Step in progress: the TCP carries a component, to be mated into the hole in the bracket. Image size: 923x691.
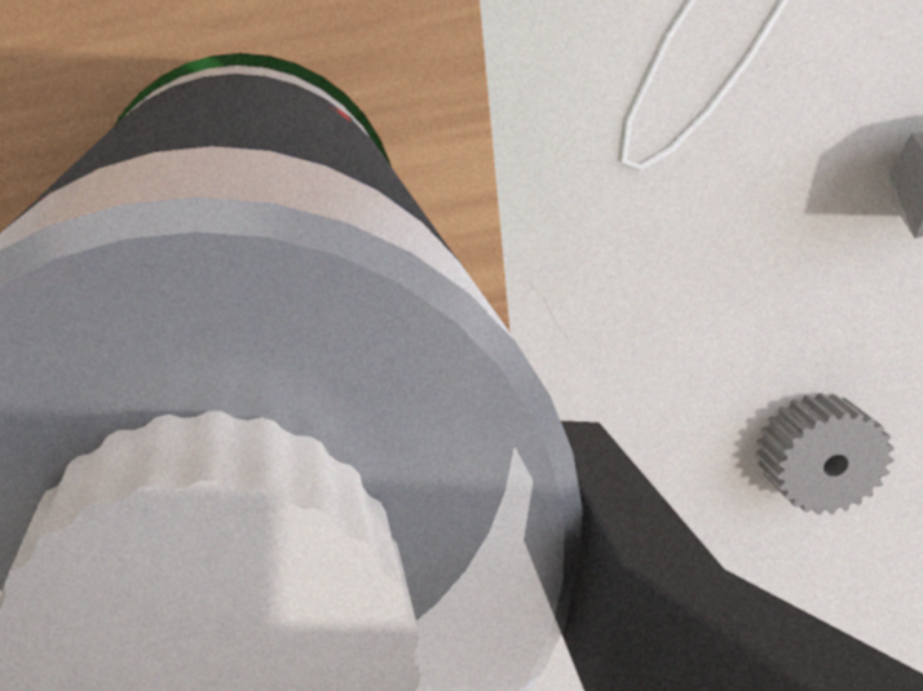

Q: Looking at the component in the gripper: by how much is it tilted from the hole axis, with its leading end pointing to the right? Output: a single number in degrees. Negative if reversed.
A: -2

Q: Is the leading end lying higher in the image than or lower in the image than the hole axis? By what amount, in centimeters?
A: 0.0 cm
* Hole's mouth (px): (244, 219)
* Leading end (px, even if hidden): (241, 230)
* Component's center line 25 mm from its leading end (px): (239, 260)
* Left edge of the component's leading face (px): (98, 231)
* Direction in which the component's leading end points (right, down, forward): [-0.02, -0.44, 0.90]
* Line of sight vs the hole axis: 12°

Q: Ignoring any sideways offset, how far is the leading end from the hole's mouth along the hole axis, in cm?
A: Unclear from nearly end-on: probably 0.4 to 2.7 cm. A look from the side would help.
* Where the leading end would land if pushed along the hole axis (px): (244, 219)
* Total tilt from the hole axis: 2°
